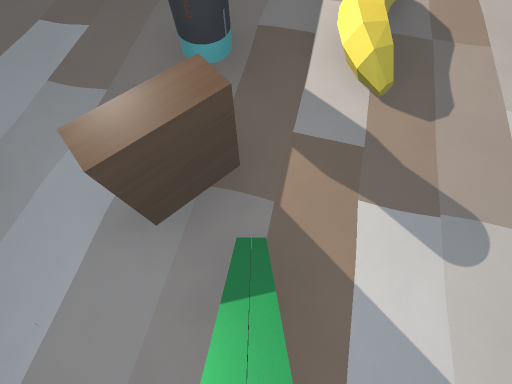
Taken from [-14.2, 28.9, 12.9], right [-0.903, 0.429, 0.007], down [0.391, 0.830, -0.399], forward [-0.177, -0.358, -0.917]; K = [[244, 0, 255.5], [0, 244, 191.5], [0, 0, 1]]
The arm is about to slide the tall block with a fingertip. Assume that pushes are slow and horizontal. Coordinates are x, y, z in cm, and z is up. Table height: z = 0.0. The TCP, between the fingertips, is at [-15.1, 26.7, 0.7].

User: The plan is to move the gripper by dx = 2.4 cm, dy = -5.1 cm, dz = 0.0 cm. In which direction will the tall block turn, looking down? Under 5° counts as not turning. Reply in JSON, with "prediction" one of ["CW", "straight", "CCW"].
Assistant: {"prediction": "CW"}

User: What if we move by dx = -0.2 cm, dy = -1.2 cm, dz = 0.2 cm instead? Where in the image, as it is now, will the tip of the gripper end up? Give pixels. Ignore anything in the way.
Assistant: [244, 222]

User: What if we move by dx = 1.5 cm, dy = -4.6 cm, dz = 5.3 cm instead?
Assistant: [155, 118]

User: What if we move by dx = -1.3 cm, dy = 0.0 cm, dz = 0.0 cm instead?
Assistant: [275, 234]
